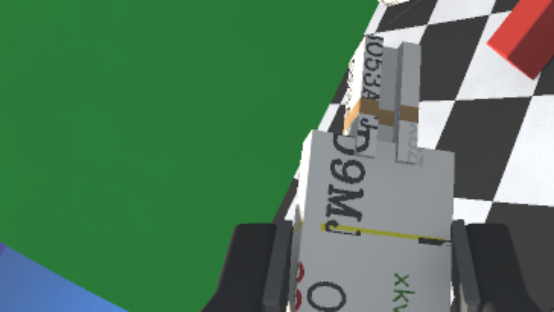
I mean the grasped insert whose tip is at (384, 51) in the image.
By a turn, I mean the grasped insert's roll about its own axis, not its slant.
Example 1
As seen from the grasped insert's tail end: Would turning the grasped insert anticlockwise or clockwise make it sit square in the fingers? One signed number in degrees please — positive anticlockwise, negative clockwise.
+17
